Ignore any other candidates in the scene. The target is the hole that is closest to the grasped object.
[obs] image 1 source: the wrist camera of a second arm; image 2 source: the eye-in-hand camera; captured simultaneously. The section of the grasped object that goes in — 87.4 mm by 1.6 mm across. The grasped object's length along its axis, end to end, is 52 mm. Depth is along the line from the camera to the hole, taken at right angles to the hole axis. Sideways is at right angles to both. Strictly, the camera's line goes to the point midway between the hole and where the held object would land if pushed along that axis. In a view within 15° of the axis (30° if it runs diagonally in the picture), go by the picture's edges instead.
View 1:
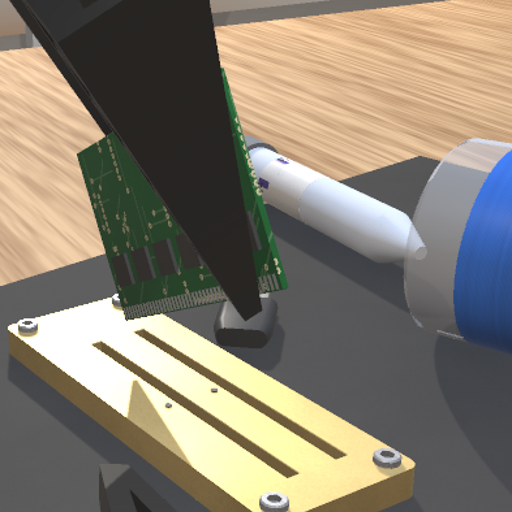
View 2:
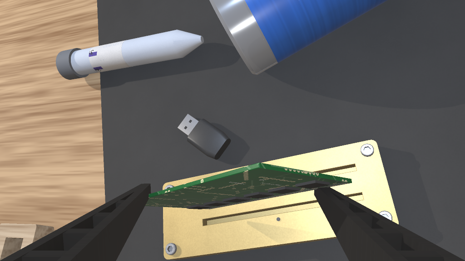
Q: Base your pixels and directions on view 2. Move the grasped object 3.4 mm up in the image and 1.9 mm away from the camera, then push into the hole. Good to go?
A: No. That move goes the wrong way. Tilt the grasped object's rear end 18 deg up in the image and 20 deg toward the camera, pivoting on its leading end. Turn it 5 deg counterclockwise, as seen from its rear end. Move the grasped object 3.4 mm down in the image and 1.9 mm away from the camera. Then guide it straight in.
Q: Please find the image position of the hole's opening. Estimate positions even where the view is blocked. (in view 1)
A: x=183, y=401
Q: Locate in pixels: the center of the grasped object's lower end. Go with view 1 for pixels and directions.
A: x=196, y=306
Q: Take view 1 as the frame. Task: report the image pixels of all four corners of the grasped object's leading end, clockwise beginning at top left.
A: x=128, y=320, x=133, y=319, x=284, y=289, x=278, y=291
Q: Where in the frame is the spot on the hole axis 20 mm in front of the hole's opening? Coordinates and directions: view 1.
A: x=183, y=334
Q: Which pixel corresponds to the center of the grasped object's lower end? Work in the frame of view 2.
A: x=268, y=196
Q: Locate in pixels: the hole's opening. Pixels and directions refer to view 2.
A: x=277, y=210
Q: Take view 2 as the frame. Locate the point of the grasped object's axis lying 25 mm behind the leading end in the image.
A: x=228, y=193
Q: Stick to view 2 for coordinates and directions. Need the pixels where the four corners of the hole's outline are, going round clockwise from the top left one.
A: x=202, y=219, x=361, y=192, x=363, y=199, x=203, y=225
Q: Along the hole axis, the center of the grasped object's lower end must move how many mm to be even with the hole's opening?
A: 29.0 mm
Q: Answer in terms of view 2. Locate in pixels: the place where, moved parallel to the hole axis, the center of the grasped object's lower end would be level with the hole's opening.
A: x=283, y=206
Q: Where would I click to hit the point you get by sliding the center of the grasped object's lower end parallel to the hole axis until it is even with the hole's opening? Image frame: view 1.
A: x=195, y=405
